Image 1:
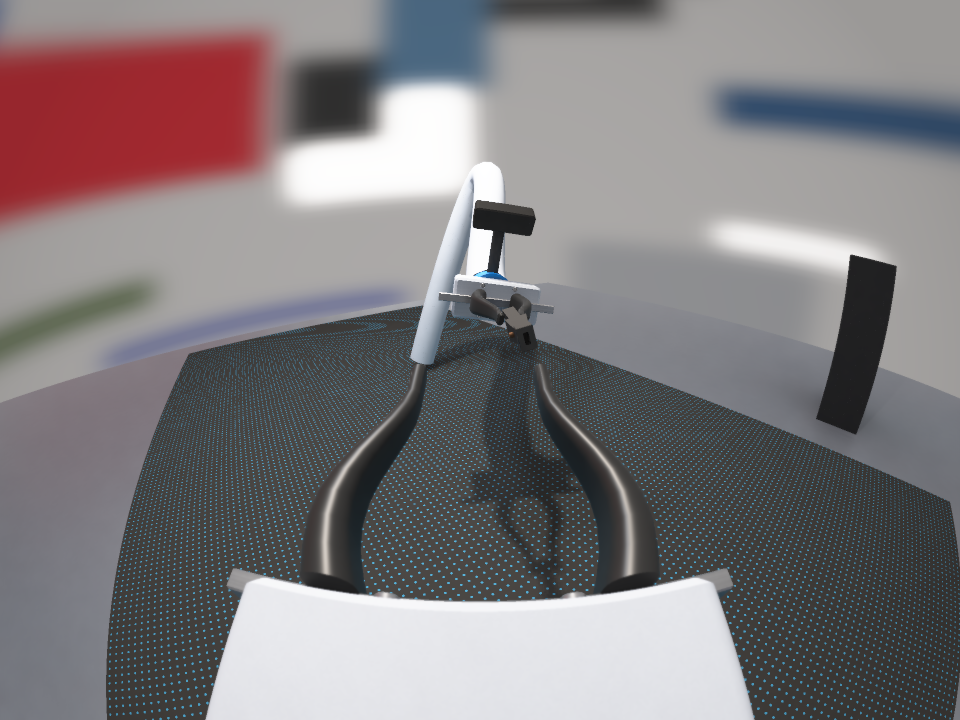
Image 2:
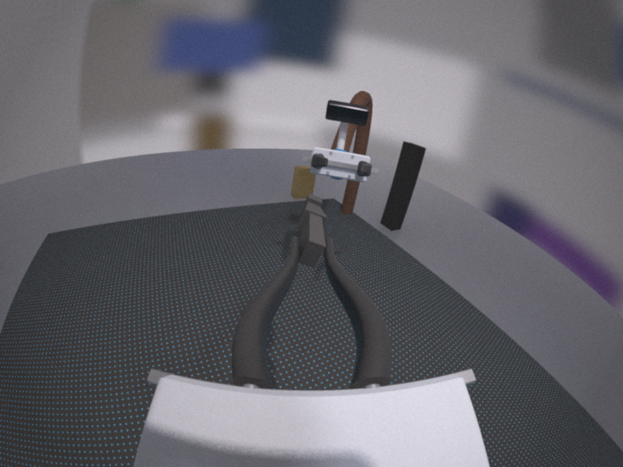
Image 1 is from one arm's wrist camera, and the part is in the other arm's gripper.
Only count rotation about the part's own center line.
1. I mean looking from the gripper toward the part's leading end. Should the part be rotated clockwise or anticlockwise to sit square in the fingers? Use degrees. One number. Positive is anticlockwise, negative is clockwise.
+24

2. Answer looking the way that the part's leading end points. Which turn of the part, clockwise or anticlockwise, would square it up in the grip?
Anticlockwise
